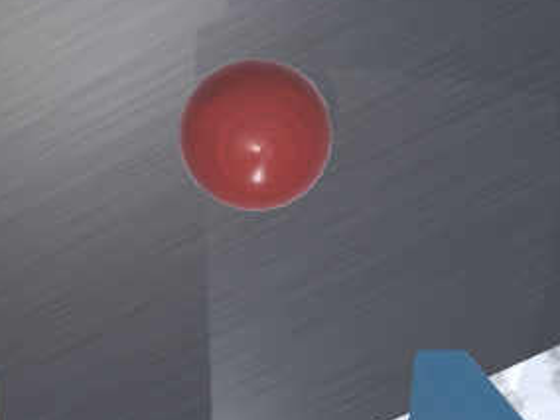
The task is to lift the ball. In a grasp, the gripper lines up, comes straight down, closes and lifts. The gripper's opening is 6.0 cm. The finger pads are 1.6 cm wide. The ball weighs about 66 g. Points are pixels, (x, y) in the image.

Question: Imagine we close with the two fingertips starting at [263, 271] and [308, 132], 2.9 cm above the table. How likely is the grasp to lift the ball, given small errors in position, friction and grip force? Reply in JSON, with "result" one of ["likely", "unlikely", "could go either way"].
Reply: {"result": "unlikely"}
